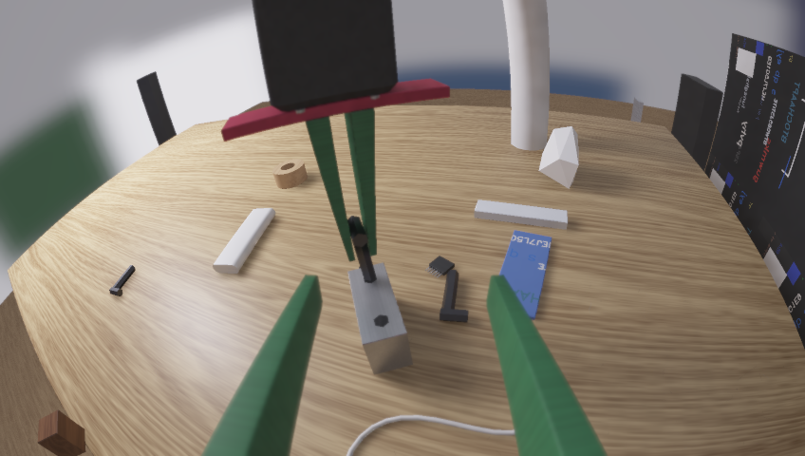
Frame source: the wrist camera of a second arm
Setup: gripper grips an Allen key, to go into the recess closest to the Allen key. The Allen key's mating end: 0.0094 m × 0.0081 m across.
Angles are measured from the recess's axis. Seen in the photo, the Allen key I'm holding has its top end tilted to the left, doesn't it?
Yes
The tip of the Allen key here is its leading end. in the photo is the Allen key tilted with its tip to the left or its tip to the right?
right
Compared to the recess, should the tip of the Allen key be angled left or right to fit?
Left.
